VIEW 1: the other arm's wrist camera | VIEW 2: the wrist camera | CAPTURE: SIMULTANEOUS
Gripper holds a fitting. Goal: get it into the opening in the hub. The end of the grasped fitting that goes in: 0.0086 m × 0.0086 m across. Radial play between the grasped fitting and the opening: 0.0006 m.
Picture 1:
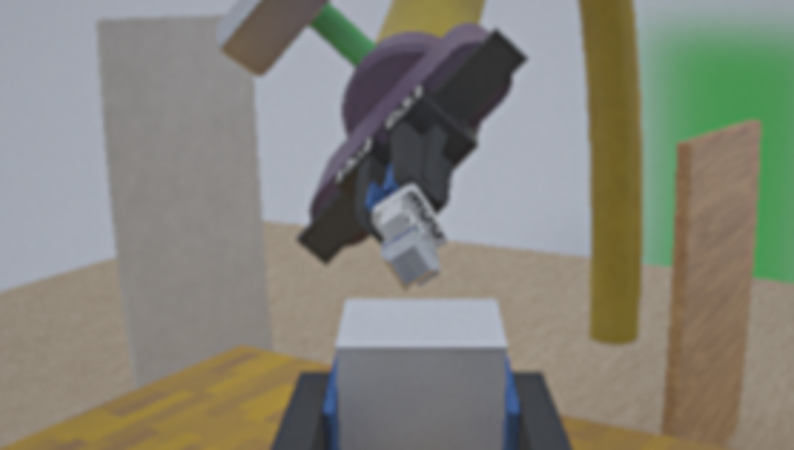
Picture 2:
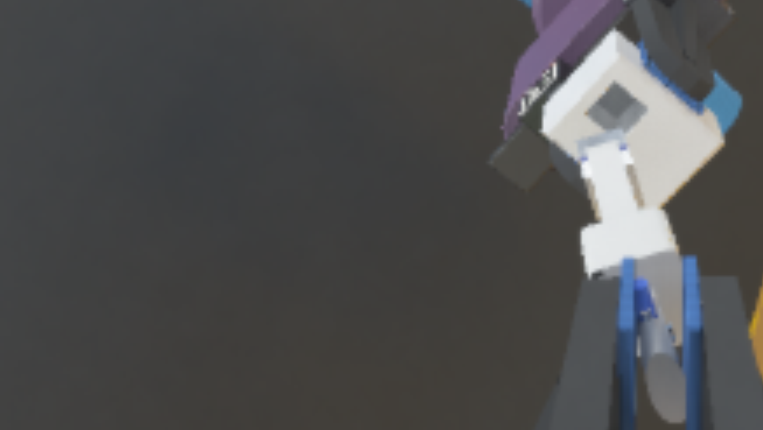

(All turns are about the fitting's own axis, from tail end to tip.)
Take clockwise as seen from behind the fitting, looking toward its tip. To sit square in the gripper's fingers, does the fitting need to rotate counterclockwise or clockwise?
clockwise
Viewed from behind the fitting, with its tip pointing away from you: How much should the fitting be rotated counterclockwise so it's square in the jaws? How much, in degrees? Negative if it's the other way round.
-13.3
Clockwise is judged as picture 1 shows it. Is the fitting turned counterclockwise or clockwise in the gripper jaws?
clockwise
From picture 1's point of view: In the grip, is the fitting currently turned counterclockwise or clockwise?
clockwise
